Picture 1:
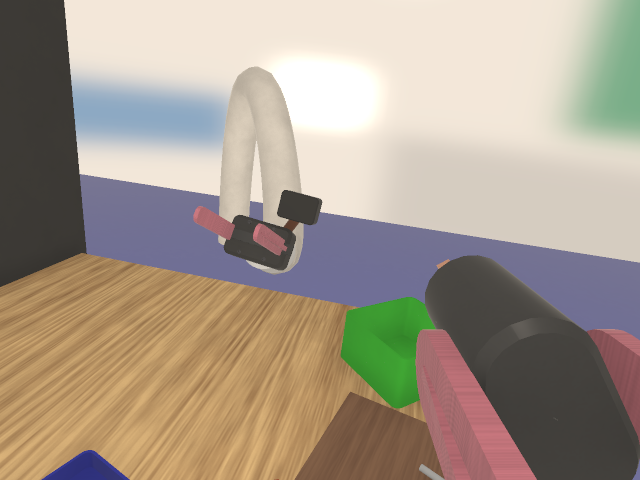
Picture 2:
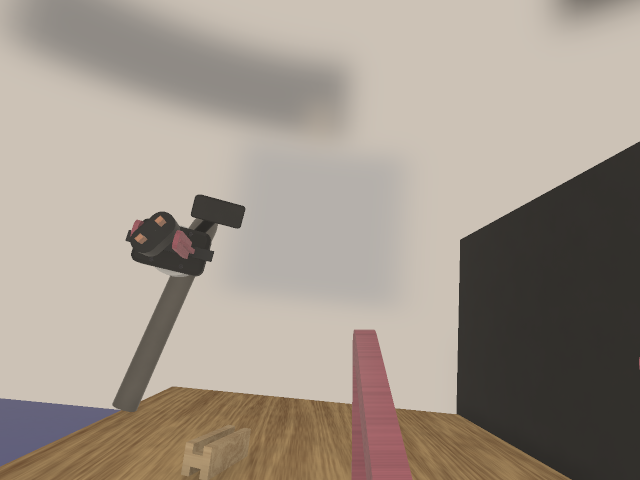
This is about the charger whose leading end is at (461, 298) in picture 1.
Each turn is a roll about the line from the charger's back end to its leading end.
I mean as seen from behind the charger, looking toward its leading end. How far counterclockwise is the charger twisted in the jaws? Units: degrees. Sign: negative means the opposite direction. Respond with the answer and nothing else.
30

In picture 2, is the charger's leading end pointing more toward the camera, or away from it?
toward

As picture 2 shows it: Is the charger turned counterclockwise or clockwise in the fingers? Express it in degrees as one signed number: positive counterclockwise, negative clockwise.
-30

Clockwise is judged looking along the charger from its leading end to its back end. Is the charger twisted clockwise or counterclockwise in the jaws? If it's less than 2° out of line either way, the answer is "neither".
clockwise
